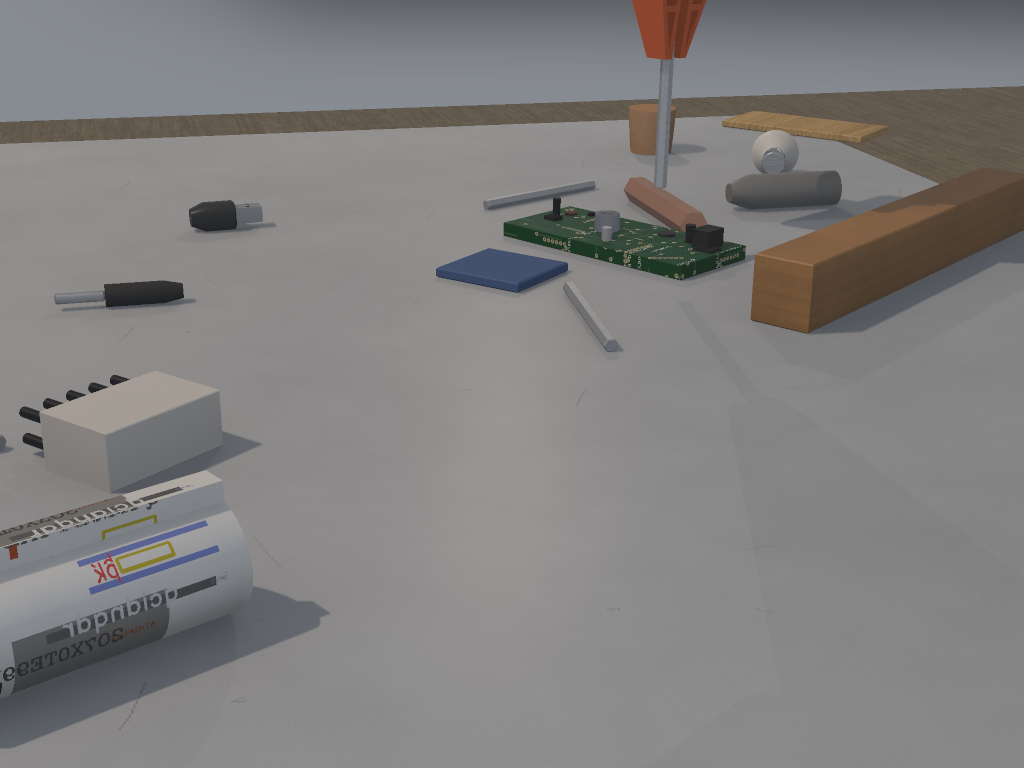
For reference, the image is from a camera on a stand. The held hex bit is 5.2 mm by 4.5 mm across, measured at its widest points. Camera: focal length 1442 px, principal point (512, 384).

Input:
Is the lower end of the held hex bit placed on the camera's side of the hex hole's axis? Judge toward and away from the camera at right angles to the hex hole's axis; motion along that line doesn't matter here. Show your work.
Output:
Tip at (660, 187), hex hole at (607, 213)
Gap along the axis ≈ 18.5 mm
Pushed straight in, it lands at (658, 231)
Its miss has a component of 16.9 px towards the camera
Scale that way ≈ 0.58 px/mm
Offset = 16.9 / 0.58 = 29.1 mm
Answer: Yes
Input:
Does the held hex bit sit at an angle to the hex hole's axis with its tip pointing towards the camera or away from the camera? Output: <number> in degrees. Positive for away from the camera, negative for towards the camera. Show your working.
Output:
If it were straight, the held hex bit would be seen about 77° from end-on
It's seen about 79° from end-on
Its rear end leans 79 - 77 = 2° away from the camera, so its tip points towards the camera
Answer: -2
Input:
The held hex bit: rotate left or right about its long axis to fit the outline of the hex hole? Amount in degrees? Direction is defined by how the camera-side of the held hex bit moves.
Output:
Unclear from this view: somewhere between 16° left and 21° right. I'd look again from closer, or from another side.
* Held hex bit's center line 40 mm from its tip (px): (665, 88)
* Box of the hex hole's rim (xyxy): [601, 211, 613, 214]
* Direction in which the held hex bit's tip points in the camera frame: [-0.02, 0.94, 0.33]
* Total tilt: 2°
